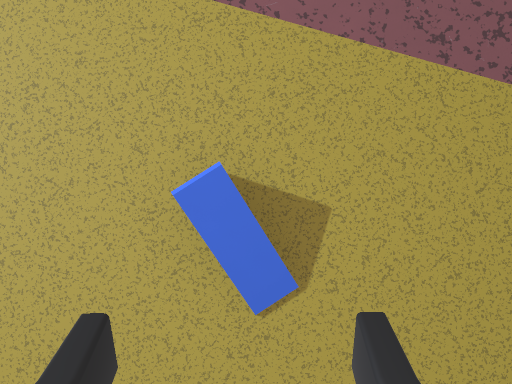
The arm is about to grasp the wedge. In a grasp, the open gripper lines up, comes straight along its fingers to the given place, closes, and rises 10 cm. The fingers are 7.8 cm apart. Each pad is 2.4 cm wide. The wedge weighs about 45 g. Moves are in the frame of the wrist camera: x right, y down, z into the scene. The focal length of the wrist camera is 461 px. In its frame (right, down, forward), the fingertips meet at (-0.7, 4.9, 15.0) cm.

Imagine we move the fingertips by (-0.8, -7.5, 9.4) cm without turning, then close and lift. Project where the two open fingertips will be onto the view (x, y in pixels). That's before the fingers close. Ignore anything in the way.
(154, 142) and (301, 141)

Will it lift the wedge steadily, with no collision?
No.
